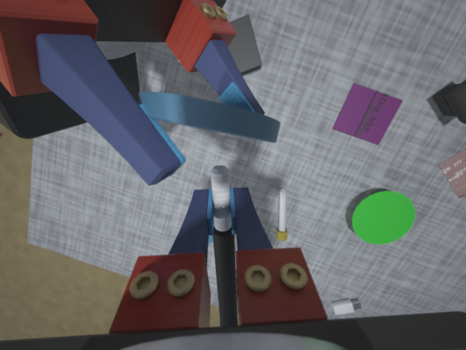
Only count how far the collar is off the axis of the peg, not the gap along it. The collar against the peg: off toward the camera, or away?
toward the camera

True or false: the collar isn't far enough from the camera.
True

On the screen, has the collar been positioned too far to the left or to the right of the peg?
It has been positioned too far to the left.

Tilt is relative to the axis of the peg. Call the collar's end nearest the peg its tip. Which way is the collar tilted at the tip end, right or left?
Left

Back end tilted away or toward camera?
away

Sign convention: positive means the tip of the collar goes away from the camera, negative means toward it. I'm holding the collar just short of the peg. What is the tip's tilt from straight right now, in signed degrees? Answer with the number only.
-10

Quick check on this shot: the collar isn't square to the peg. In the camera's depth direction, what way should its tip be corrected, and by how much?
Away from the camera, 10°
